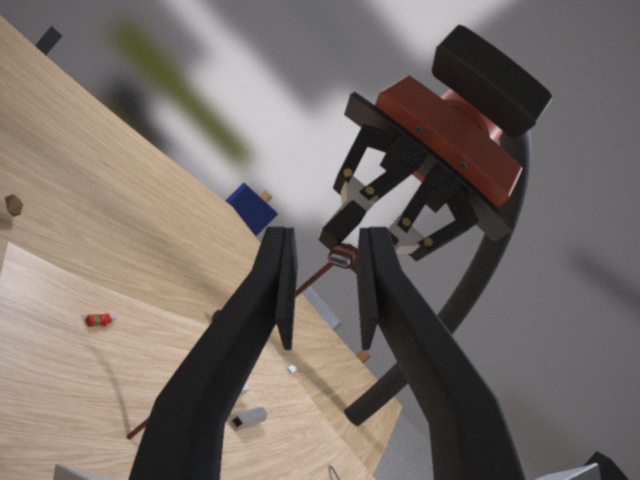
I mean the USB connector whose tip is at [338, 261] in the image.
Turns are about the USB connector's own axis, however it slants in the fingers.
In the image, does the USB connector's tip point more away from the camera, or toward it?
toward
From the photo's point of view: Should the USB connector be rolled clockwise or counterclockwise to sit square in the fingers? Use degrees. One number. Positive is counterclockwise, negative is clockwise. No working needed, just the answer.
-24
